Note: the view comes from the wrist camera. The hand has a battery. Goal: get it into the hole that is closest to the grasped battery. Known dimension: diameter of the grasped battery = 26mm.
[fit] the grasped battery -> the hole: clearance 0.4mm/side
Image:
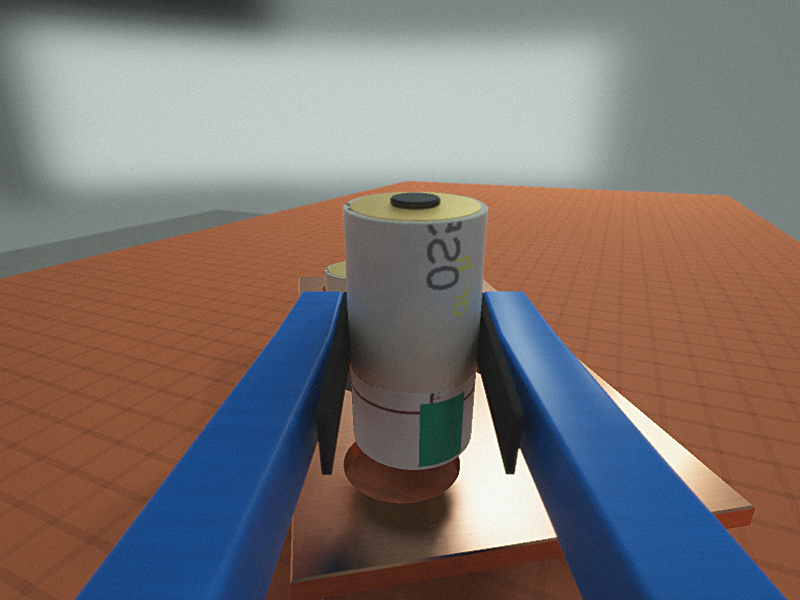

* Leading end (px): [412, 428]
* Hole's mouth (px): [402, 460]
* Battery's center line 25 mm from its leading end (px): [413, 328]
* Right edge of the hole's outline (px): [460, 461]
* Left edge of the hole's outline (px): [344, 459]
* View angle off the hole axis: 52°
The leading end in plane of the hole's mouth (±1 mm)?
No
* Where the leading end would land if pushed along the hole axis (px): [412, 463]
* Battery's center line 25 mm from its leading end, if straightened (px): [413, 324]
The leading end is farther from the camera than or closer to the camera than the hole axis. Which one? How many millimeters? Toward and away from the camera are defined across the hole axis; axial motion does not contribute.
1.1 mm closer
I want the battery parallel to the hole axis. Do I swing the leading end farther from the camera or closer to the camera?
Closer
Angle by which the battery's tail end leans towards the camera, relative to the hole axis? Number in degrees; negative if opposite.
4
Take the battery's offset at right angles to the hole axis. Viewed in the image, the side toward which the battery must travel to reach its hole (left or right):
Left
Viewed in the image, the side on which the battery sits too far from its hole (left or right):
Right
